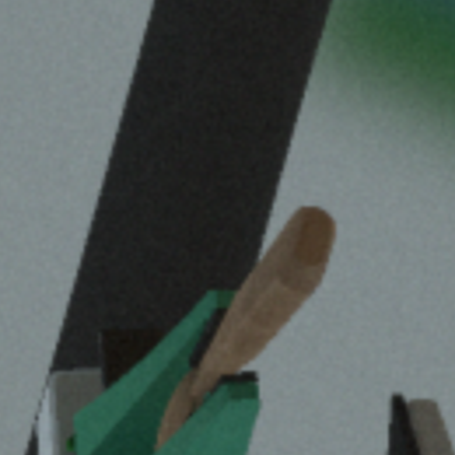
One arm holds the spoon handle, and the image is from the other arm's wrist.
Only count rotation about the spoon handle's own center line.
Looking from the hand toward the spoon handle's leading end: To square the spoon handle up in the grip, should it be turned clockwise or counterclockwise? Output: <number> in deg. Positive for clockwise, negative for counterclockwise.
24
